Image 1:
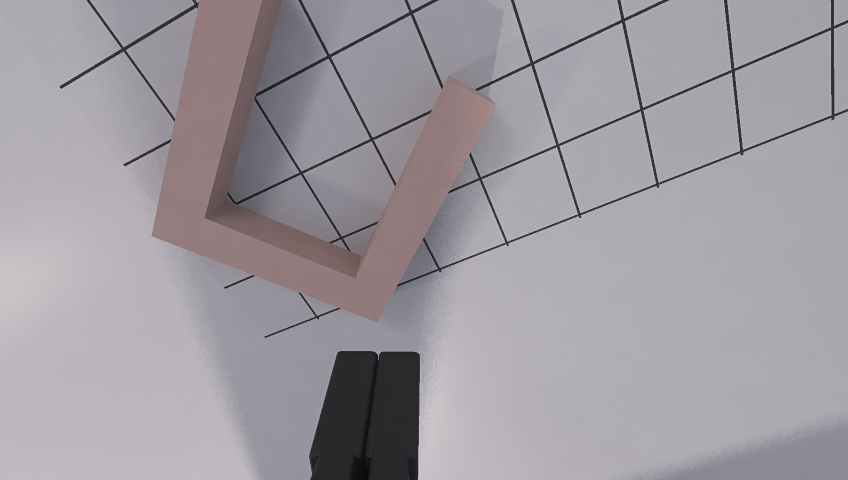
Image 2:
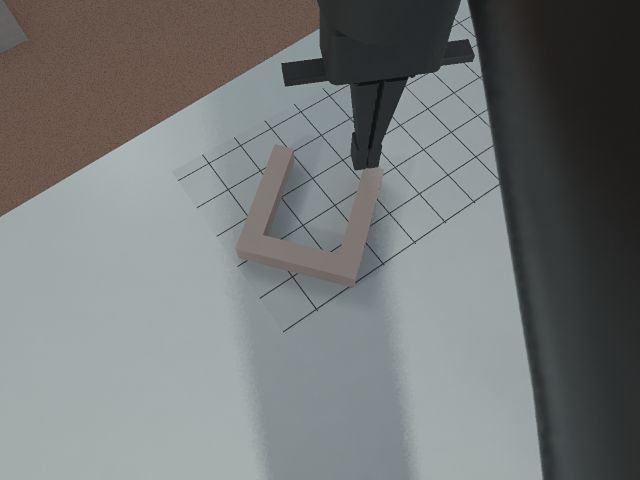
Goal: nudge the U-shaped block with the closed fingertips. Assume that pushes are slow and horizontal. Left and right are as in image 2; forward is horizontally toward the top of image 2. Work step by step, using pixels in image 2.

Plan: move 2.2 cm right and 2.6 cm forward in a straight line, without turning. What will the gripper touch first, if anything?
Path of the gripper's tip: (364, 159) to (390, 132)
Height above the table: 12.1 cm to 12.1 cm
Nothing is in the way.
Answer: Nothing
